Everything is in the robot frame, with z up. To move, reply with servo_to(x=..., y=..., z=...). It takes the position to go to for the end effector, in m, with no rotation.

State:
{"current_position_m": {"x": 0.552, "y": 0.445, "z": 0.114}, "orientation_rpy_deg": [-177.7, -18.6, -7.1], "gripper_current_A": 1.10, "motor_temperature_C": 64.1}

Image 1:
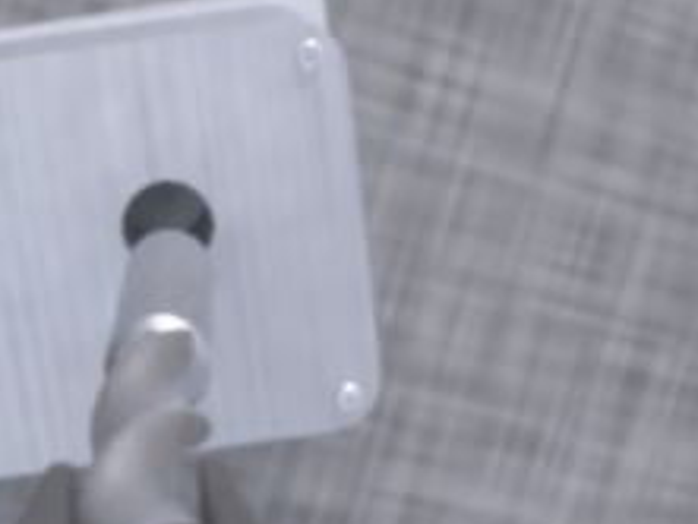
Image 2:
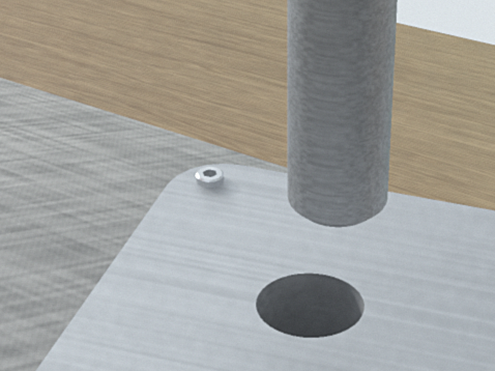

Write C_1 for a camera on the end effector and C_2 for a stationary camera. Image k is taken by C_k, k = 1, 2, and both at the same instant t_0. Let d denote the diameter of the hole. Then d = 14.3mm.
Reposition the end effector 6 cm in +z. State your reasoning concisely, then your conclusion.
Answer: Now at {"x": 0.552, "y": 0.445, "z": 0.114}
Move by {"x": 0.000, "y": 0.000, "z": 0.060}
x: 0.552 + 0.000 = 0.552
y: 0.445 + 0.000 = 0.445
z: 0.114 + 0.060 = 0.174
Answer: servo_to(x=0.552, y=0.445, z=0.174)
